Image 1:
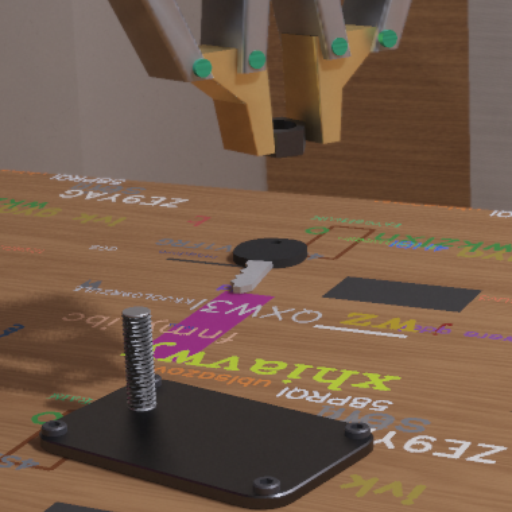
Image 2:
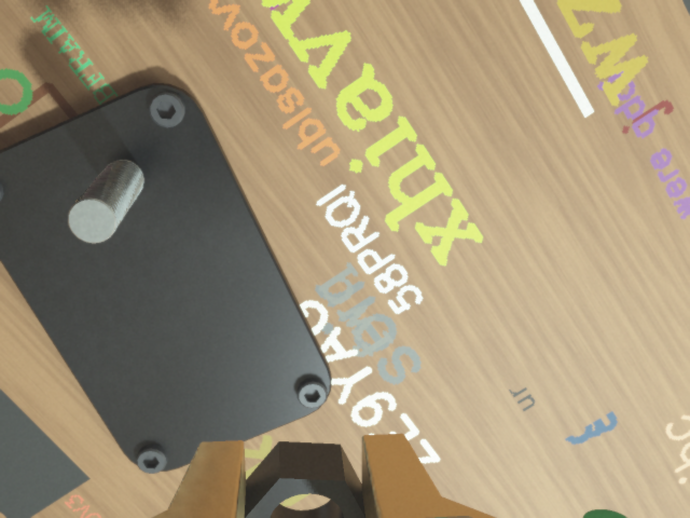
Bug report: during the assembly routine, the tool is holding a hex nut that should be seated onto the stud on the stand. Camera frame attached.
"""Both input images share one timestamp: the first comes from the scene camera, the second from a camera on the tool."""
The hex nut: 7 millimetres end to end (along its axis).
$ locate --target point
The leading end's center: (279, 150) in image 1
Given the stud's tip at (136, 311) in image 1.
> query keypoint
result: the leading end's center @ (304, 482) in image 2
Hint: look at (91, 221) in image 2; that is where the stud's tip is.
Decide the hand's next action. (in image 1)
Tilt the hex nut's tail end 3° left and 3° away from the camera, pivoting on its leading end. Move the hex nut 39 mm left and 3 mm away from the camera. Then slide it straight on.

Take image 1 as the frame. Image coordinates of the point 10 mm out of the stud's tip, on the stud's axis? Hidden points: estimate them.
(133, 274)

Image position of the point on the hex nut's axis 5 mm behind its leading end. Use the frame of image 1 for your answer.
(279, 131)

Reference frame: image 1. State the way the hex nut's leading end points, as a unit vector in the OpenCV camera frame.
[0.00, 0.95, 0.32]

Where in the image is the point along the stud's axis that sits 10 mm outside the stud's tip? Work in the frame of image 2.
(76, 241)

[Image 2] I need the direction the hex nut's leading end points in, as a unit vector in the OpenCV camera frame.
[-0.09, -0.41, 0.91]

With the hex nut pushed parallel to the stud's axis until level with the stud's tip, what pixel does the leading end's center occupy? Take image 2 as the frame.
(298, 331)

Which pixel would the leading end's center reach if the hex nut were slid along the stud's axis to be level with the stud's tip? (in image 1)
(285, 306)

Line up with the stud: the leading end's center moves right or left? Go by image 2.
Left

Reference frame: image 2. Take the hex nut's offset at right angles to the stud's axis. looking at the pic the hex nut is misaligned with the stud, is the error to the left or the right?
to the right

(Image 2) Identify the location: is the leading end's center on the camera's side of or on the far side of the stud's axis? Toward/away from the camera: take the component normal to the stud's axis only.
Far side

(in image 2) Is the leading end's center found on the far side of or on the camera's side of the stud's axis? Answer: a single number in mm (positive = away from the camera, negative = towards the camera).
10
